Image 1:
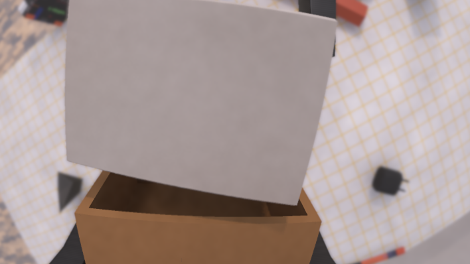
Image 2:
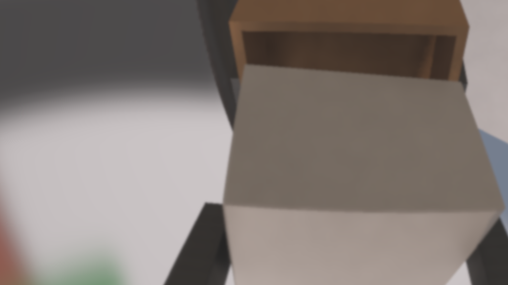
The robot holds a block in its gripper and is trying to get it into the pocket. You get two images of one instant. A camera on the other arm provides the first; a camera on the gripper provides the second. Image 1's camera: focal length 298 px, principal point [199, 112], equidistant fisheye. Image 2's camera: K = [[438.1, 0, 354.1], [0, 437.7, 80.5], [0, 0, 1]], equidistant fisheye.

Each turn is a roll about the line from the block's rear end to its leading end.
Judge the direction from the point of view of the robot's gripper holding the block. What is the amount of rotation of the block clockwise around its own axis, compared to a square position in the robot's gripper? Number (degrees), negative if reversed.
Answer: 8
